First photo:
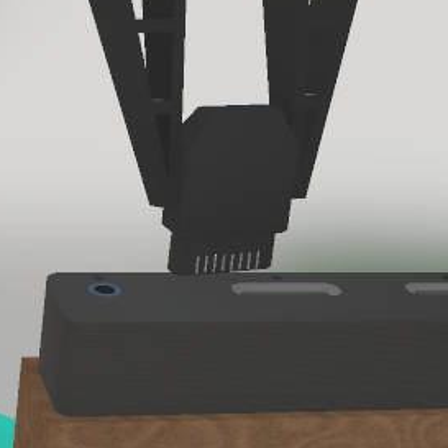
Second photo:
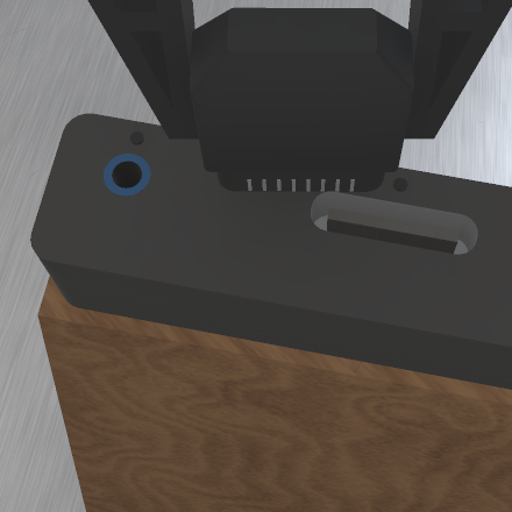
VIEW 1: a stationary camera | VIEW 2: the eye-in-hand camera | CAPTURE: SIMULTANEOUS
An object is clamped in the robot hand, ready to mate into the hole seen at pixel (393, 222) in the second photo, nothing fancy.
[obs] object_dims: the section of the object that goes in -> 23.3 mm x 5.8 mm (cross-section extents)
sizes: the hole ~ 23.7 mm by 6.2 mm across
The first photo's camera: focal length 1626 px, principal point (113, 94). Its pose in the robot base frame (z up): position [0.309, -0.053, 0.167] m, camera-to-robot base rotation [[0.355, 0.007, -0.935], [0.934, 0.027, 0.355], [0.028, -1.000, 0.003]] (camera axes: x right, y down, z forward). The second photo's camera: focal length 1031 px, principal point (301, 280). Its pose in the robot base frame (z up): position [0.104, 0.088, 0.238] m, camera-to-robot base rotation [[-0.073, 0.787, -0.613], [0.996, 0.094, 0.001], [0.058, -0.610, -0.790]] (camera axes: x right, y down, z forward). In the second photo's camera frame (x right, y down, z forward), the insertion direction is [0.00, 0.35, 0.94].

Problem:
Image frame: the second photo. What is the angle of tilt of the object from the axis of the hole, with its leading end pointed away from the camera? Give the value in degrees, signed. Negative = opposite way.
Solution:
-1
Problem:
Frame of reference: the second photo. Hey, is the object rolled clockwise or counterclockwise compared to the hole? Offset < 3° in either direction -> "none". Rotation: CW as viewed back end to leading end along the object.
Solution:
Counterclockwise
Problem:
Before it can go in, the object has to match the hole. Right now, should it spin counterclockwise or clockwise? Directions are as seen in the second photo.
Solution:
clockwise
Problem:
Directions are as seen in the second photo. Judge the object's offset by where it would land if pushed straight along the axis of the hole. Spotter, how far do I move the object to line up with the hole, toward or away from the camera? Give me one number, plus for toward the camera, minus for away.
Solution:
+5 mm
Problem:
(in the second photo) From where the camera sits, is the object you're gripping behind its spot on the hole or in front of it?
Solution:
Behind
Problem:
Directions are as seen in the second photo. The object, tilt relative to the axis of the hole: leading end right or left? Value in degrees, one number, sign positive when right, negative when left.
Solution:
0
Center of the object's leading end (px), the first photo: (219, 267)
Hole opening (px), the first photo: (286, 289)
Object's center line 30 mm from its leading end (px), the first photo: (237, 128)
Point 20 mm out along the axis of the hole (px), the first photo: (299, 199)
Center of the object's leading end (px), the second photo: (300, 173)
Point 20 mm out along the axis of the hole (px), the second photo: (407, 157)
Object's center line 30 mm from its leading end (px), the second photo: (302, 50)
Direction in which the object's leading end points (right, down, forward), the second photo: [0.00, 0.36, 0.93]
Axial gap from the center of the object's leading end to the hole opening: 3 mm
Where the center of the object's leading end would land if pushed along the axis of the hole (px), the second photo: (300, 184)
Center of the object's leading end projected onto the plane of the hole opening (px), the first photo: (217, 282)
